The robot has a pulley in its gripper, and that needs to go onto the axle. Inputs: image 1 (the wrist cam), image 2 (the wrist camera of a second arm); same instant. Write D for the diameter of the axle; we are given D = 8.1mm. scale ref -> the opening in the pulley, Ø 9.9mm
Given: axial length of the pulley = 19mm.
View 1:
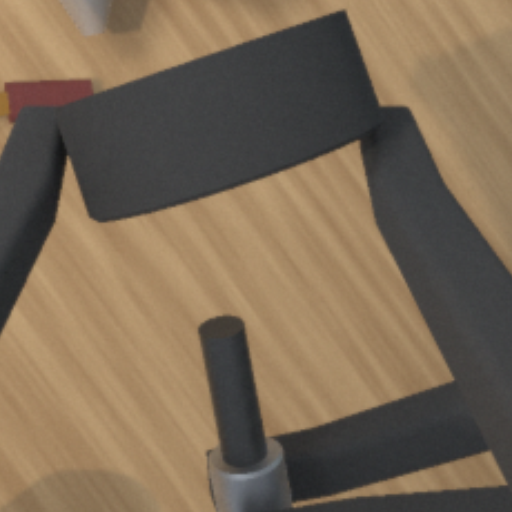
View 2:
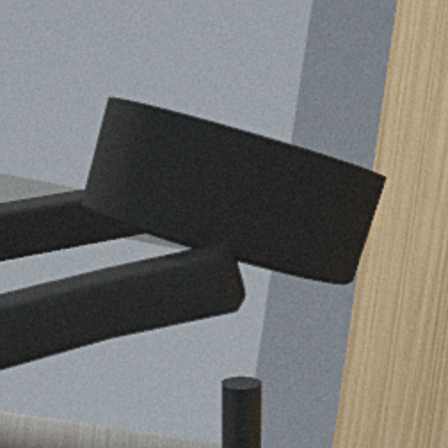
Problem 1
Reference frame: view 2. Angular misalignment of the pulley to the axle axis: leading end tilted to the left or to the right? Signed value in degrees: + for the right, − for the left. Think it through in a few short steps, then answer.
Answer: Leading end at (216, 244)
10 mm back along its center line: (232, 189)
If it were straight, that would be at (216, 188)
The difference has a component of 16.1 px to the right
At about 5.66 px/mm, that's 16.1 / 5.66 = 2.8 mm
Its tail end leans asin(2.8 / 10) = 16° that way, so its leading end points to the left
So: -16
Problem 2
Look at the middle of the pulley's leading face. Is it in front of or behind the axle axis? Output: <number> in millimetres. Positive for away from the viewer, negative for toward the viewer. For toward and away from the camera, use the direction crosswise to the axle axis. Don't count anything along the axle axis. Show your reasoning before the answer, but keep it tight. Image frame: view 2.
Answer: View 2: leading end at (216, 244), axle at (241, 382)
View 1: leading end at (237, 171), axle at (221, 326)
Let g be the gap along the axis, d the offset away from view 2's camera, and s the offset to the right in view 2
s ≈ -4.7 mm
In view 2 it looks 24.8 mm out along the axis: 0.95 g + 0.31 d = 24.8
In view 1 it looks 7.3 mm across the axis (right is positive): -0.99 d - 0.16 s = 7.3
Solving: g = 28.3 mm, d = -6.6 mm
So: -6.6
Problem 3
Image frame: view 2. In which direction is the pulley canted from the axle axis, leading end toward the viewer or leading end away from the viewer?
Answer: Toward
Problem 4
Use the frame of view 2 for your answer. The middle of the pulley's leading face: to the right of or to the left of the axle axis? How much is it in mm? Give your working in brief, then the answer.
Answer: Leading end at (216, 244), axle at (241, 382)
Gap along the axis ≈ 28.2 mm
Pushed straight on, it lands at (217, 393)
Its miss has a component of 24.2 px to the left
Scale that way ≈ 5.21 px/mm
Offset = 24.2 / 5.21 = 4.6 mm
So: Left, 4.6 mm
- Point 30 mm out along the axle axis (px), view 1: (190, 161)
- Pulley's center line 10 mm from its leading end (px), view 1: (217, 112)
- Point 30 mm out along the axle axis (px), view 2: (242, 228)
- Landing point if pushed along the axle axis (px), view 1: (265, 329)
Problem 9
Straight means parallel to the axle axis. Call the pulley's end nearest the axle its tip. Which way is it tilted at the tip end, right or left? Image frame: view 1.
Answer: right
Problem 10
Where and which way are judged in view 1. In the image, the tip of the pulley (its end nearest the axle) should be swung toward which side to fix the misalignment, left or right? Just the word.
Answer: left
